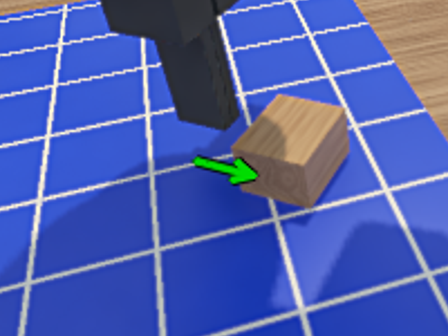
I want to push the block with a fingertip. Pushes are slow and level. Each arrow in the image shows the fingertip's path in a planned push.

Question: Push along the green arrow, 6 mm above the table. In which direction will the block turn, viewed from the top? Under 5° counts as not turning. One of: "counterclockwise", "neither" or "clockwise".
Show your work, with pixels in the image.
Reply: The push goes from [197, 161] to [252, 175].
In the image, it goes mostly right.
The center of mass is at [294, 149]. Projected to the push's height, it's at [295, 155].
The push's line passes below the center of mass.
Pushing right, below the center of mass, turns it counterclockwise.
Answer: counterclockwise
